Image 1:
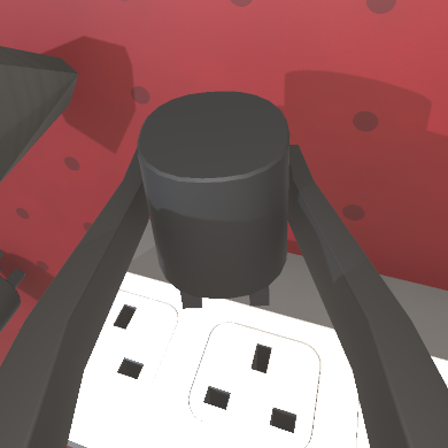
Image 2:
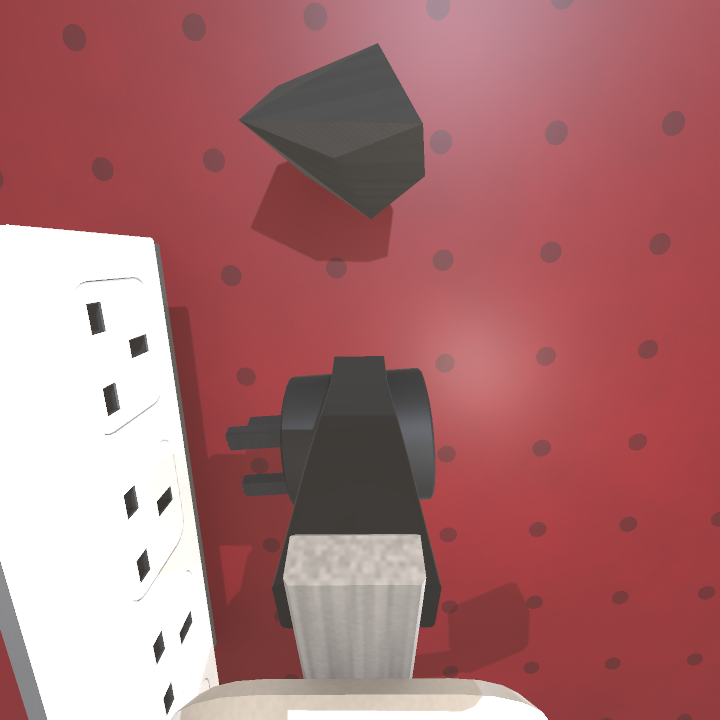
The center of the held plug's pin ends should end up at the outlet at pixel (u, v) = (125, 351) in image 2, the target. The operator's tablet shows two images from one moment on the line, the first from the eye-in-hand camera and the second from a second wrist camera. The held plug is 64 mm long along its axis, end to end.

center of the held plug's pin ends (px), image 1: [225, 278]
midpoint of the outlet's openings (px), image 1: [115, 334]
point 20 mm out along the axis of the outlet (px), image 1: [108, 300]
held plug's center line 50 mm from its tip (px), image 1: [216, 166]
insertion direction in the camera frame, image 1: [0.01, 0.85, 0.53]
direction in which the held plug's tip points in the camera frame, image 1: [0.06, 0.85, 0.52]
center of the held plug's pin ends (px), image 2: [243, 442]
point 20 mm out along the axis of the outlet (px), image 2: [194, 349]
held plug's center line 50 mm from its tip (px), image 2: [385, 433]
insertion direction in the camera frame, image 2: [-1.00, 0.02, 0.01]
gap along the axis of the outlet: 25 mm
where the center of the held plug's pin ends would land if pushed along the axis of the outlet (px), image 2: [171, 444]
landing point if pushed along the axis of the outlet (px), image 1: [225, 321]
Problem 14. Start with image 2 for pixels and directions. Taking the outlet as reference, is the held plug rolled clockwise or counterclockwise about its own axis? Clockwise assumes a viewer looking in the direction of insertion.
counterclockwise
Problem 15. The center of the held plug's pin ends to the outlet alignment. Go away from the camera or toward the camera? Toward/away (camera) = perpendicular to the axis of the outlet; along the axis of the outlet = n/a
toward
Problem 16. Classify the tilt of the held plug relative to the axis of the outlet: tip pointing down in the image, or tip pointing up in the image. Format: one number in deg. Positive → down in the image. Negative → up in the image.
2.7
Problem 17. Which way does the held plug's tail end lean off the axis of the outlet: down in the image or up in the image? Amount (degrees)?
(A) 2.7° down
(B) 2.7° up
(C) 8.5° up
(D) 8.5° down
B
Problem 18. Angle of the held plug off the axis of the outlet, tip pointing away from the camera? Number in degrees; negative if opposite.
1.2
